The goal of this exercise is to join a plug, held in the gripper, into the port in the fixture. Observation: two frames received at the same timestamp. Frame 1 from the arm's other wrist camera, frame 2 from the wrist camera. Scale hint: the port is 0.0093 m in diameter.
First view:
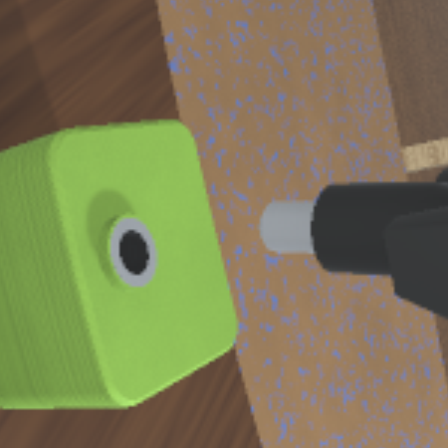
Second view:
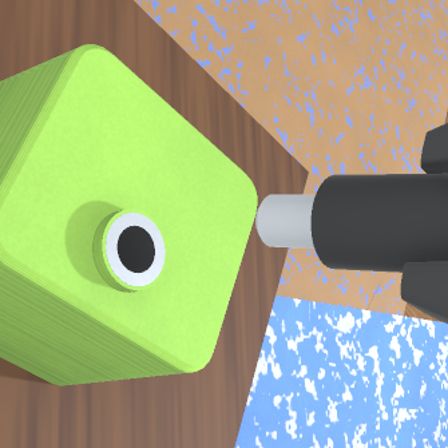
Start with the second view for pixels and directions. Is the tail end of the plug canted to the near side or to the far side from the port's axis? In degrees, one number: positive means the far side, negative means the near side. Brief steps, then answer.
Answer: If it were straight, the plug would be seen about 51° from end-on
It's seen about 54° from end-on
Its tail end leans 54 - 51 = 3° to the far side, so its tip points to the near side
Answer: 3
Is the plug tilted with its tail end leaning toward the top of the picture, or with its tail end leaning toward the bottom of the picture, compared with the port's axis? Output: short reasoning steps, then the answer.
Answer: Tip at (266, 220)
30 mm back along its center line: (424, 223)
If it were straight, that would be at (415, 187)
The difference has a component of 37.9 px toward the bottom of the picture
At about 6.48 px/mm, that's 37.9 / 6.48 = 5.8 mm
Its tail end leans asin(5.8 / 30) = 11° that way, so its tip points toward the top of the picture
Answer: down
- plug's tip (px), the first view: (269, 226)
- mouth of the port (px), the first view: (134, 252)
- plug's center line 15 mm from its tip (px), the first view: (340, 228)
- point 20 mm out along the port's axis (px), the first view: (211, 237)
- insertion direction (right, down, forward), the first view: [-0.91, 0.19, 0.37]
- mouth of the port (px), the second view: (136, 249)
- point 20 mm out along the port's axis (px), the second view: (211, 232)
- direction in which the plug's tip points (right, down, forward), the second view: [-0.89, 0.01, 0.46]
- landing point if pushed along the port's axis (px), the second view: (136, 249)
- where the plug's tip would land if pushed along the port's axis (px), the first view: (133, 252)
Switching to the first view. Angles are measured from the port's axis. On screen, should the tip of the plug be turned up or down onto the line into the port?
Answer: down
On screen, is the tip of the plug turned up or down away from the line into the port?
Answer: up
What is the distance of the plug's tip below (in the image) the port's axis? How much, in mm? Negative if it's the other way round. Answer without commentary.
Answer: 0.0
